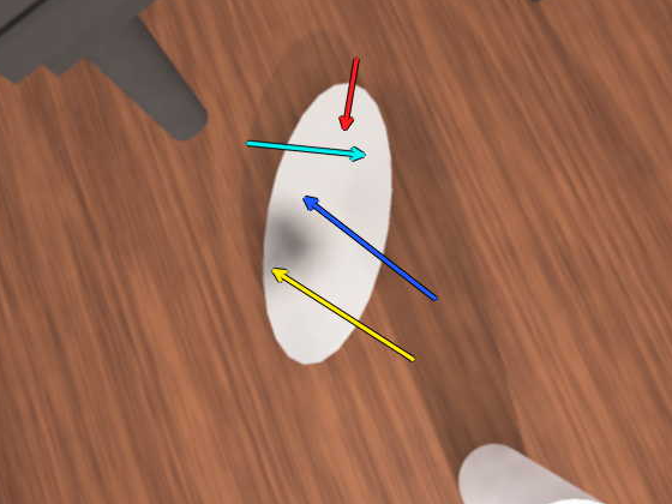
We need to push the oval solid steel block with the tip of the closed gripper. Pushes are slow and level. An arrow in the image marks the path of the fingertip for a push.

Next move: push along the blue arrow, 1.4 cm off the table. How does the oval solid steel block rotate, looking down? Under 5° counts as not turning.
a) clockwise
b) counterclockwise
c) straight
c
